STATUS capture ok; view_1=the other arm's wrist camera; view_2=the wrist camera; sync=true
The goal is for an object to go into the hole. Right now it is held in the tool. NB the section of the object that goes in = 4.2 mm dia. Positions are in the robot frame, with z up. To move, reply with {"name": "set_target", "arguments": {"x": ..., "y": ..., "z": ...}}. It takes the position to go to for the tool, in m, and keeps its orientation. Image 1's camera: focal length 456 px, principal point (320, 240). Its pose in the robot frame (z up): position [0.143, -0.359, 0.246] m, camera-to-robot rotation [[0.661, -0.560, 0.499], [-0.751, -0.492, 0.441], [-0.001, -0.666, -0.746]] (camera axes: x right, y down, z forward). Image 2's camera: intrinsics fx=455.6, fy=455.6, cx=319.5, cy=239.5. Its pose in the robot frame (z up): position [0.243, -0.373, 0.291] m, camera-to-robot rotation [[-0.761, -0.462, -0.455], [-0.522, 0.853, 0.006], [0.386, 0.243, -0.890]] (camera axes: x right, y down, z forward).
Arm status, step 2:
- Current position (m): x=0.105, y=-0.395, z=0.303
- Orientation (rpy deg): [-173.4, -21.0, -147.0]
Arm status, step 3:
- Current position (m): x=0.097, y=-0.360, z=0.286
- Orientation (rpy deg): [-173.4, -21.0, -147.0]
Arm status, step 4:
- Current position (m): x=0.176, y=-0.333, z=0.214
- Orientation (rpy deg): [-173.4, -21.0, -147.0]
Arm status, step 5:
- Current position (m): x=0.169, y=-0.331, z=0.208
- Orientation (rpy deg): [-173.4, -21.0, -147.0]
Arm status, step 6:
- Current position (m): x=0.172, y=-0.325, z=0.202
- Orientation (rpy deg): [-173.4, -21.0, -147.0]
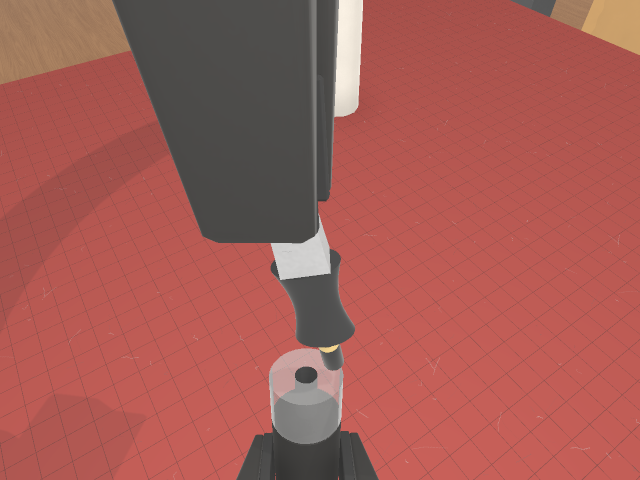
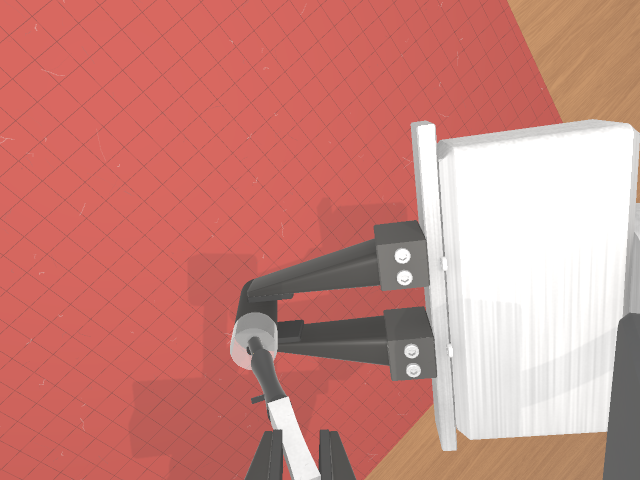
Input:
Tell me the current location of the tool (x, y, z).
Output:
x=0.172, y=-0.325, z=0.202
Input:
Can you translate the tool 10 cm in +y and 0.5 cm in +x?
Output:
{"name": "set_target", "arguments": {"x": 0.177, "y": -0.225, "z": 0.202}}
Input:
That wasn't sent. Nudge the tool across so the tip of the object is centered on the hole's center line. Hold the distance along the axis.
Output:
{"name": "set_target", "arguments": {"x": 0.169, "y": -0.320, "z": 0.202}}
